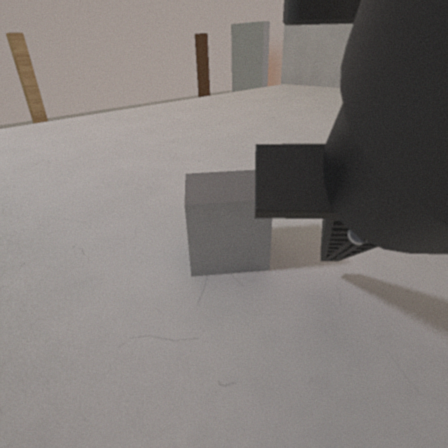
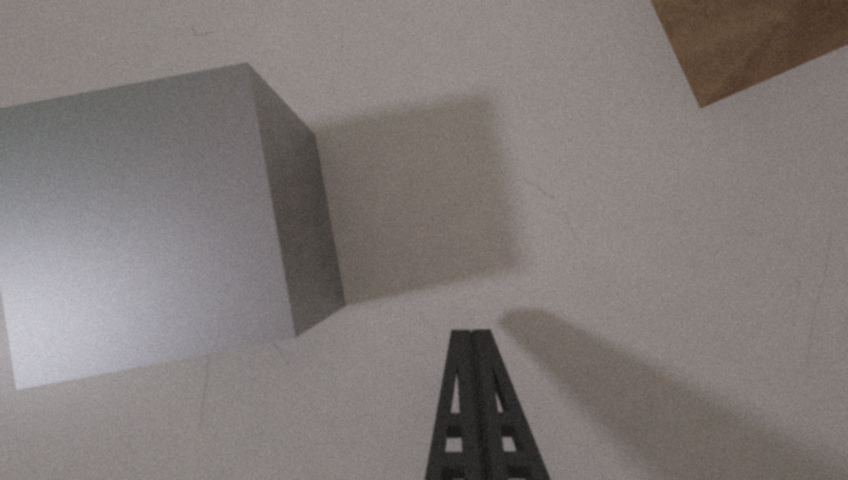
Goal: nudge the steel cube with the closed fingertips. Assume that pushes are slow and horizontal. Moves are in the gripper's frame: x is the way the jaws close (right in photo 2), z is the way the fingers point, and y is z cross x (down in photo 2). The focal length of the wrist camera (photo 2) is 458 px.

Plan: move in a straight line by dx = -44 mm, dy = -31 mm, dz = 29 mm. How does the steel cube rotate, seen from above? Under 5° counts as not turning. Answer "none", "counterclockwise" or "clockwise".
counterclockwise

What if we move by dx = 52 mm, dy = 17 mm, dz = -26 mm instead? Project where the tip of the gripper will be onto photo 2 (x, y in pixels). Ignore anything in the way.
(716, 473)

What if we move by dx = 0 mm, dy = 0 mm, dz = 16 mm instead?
(465, 286)

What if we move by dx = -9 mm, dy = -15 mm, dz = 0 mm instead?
(430, 293)
